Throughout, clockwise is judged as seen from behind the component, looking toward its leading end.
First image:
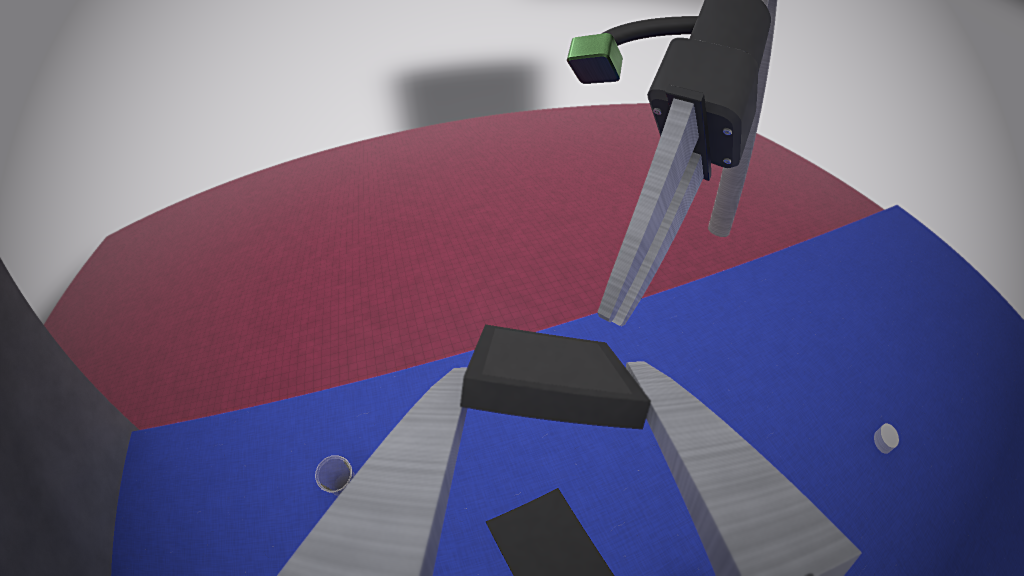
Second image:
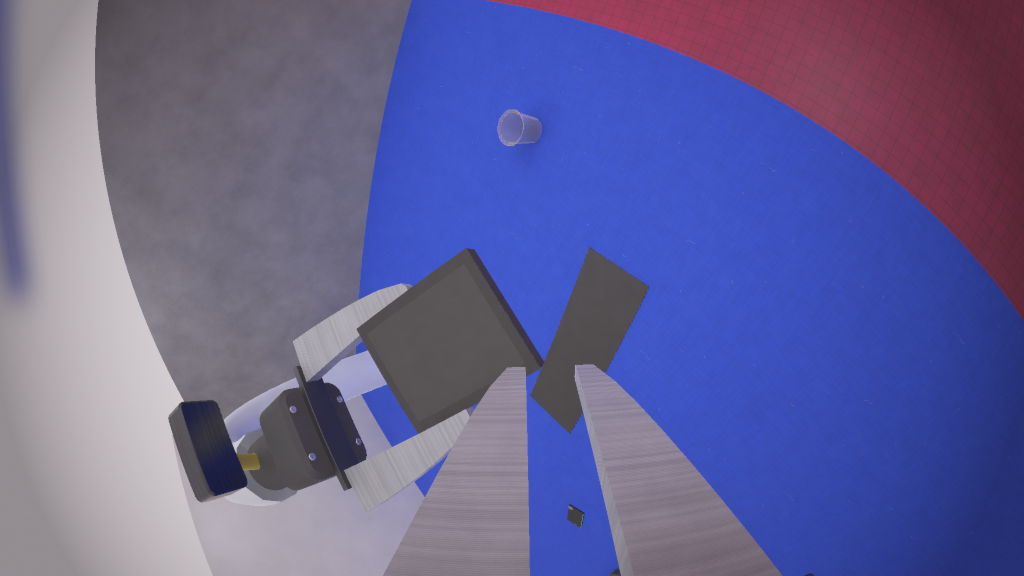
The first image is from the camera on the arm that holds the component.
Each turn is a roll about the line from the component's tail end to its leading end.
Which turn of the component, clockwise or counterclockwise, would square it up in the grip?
Counterclockwise
